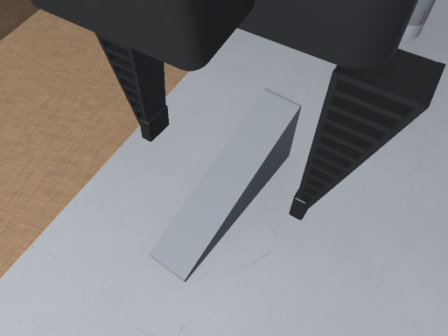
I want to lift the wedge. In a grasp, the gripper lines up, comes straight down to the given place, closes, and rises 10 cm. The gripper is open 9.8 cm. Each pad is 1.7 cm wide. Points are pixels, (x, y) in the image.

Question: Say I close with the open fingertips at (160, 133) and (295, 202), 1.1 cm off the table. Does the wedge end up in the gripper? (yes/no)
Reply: yes
